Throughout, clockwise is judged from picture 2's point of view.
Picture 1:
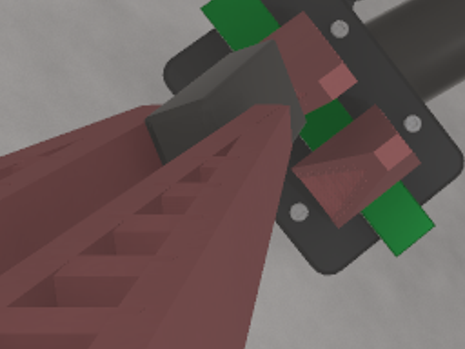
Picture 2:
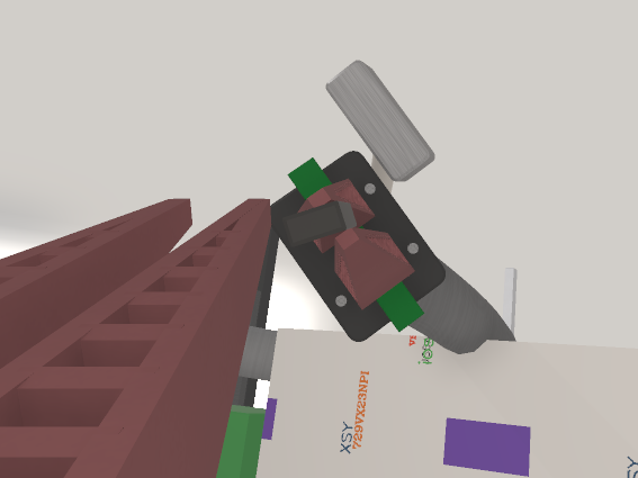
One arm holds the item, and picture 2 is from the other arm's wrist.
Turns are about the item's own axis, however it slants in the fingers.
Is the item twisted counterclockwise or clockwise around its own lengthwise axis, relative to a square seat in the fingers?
clockwise

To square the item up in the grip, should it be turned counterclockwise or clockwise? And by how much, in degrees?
counterclockwise, 18°
